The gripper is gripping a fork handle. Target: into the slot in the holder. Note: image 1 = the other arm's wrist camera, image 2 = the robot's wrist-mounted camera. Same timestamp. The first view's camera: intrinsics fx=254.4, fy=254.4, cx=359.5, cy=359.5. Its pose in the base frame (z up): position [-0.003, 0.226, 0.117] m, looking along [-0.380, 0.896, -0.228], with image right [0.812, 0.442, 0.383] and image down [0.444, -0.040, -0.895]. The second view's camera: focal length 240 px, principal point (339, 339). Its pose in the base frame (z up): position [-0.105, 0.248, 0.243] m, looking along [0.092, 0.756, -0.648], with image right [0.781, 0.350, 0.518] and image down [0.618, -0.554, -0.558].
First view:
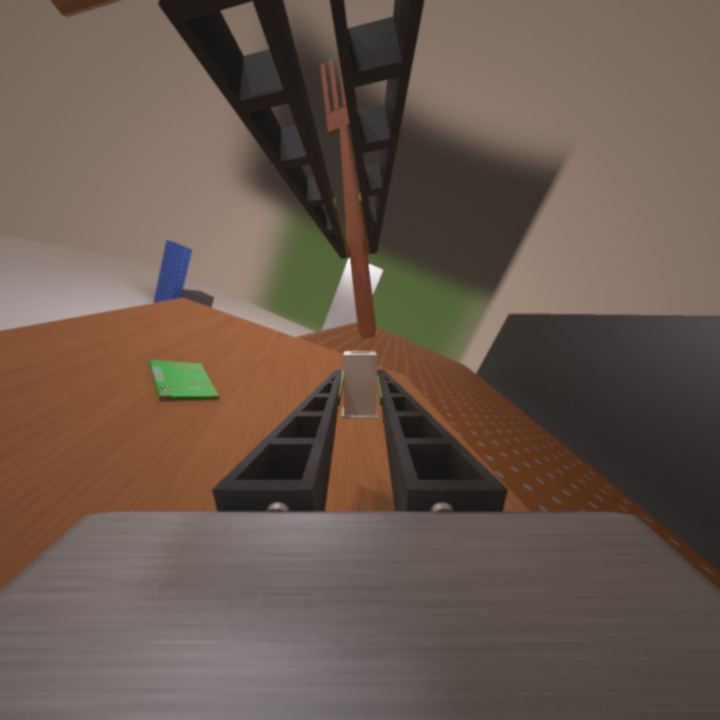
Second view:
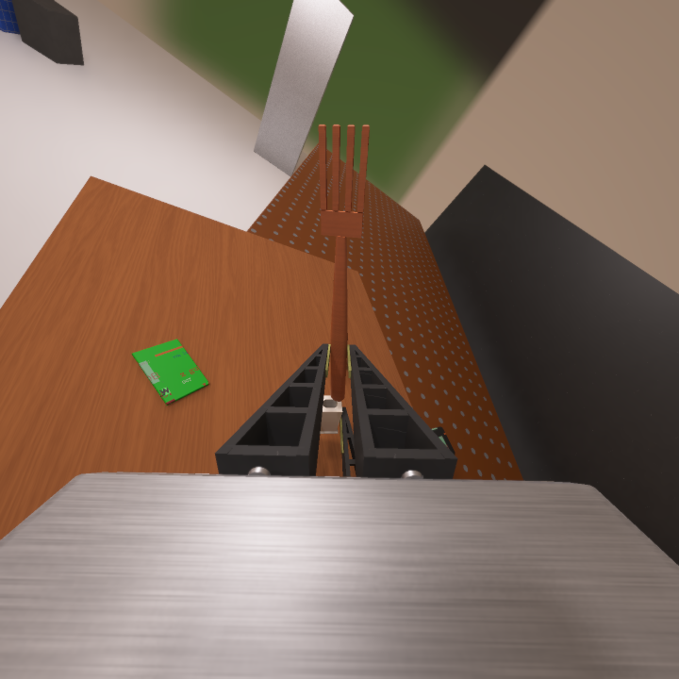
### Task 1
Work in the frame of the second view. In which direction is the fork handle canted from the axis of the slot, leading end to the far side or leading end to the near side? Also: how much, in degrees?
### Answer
5 degrees to the near side

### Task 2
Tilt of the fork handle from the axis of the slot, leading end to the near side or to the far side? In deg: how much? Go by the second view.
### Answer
5 degrees to the near side

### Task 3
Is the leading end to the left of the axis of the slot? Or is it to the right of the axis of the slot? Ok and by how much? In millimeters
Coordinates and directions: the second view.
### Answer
4.9 mm right

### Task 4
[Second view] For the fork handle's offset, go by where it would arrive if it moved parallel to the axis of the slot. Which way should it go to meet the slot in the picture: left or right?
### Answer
Left

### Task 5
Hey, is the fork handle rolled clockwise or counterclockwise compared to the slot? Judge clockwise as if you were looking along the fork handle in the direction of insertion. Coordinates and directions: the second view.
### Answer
clockwise

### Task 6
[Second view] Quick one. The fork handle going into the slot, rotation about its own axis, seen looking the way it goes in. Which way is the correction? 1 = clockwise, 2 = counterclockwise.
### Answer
2

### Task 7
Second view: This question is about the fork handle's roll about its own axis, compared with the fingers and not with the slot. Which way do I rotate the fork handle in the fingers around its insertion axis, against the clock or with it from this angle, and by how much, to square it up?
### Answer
Against the clock, 11°

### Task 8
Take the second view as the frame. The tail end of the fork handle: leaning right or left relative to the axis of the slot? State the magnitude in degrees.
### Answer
8 degrees left

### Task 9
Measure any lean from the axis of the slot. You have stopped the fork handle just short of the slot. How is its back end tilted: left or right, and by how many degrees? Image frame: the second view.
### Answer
Left, 8°

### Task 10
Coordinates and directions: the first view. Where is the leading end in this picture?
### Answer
(368, 338)

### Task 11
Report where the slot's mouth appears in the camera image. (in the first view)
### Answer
(360, 352)

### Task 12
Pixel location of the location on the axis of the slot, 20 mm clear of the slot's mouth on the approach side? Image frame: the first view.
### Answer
(360, 318)

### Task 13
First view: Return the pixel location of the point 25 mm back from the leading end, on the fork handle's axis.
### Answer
(363, 295)

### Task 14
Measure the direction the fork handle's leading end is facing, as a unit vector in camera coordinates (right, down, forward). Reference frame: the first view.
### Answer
[0.12, 0.99, 0.03]

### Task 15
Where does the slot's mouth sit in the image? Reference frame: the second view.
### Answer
(330, 403)

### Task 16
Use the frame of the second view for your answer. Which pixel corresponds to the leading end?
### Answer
(337, 399)

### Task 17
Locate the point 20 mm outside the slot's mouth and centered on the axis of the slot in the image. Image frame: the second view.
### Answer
(333, 389)

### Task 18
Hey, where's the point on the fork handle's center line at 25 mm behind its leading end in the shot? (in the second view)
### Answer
(338, 377)

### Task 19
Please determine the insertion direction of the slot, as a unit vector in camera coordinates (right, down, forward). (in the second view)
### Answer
[-0.15, 0.69, 0.70]

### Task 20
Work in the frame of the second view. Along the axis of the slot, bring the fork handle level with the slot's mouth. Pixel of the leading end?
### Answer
(336, 405)

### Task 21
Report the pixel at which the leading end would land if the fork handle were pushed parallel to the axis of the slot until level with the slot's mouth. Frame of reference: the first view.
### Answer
(368, 353)

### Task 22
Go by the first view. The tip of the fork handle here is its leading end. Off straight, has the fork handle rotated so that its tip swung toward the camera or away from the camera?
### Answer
Toward the camera
